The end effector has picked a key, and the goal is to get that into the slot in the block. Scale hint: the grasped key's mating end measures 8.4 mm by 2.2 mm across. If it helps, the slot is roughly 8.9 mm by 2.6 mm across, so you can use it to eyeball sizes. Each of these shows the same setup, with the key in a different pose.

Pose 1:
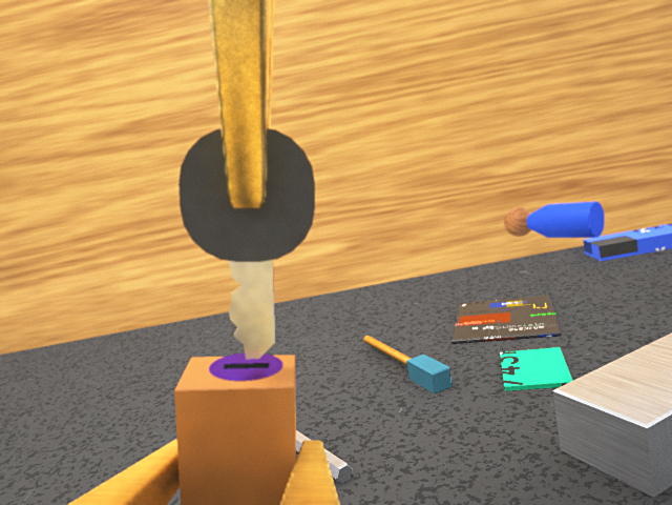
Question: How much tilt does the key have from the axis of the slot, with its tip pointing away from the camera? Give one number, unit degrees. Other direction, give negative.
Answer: 0
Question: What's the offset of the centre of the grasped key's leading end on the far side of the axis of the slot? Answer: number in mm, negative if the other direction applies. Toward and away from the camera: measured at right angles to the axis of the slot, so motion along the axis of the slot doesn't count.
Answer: -1.6
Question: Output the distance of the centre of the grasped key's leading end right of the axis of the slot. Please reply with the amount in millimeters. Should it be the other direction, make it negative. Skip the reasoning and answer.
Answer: 1.3

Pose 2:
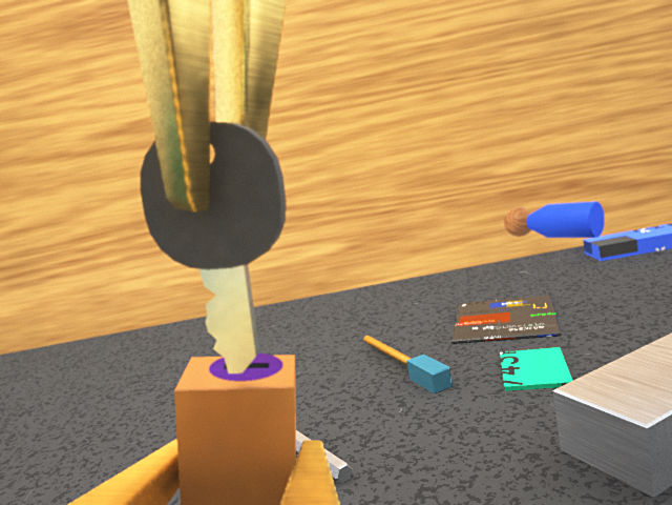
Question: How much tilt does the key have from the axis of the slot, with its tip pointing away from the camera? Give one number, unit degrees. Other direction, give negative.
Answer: -1
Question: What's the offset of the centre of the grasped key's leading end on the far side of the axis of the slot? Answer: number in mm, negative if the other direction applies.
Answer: -9.3
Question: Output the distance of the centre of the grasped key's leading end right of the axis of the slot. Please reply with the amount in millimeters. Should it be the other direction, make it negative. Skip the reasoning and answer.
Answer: -1.7

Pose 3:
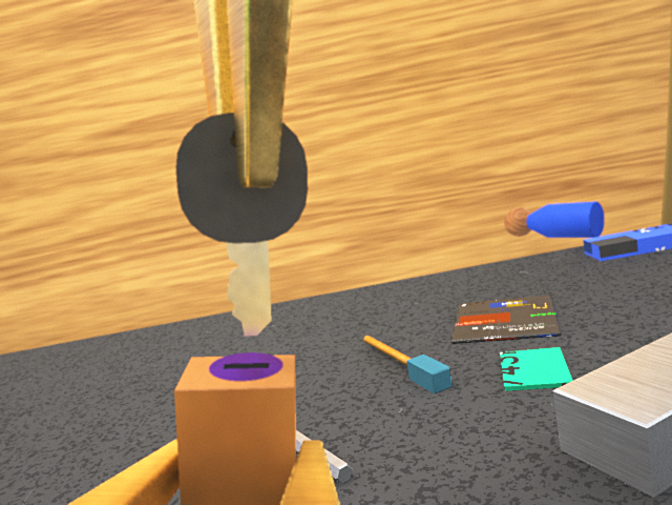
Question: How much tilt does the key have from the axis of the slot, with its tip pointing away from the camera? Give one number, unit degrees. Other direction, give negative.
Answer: 2
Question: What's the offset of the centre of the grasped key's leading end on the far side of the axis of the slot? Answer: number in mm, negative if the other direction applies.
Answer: 4.1
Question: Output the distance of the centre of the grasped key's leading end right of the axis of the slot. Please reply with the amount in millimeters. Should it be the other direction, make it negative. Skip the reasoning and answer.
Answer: 1.1

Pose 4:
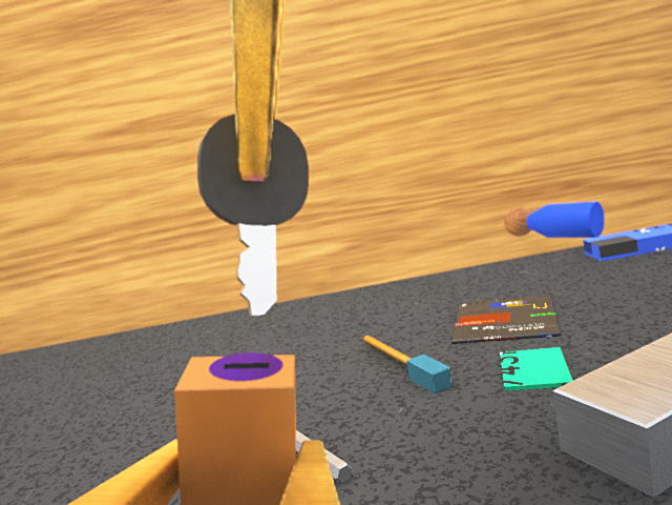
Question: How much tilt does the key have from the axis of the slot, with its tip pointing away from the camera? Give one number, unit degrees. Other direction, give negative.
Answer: -16
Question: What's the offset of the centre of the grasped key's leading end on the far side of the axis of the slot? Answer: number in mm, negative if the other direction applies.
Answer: 10.6
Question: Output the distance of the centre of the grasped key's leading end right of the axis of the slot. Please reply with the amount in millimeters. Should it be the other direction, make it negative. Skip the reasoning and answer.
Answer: 2.3
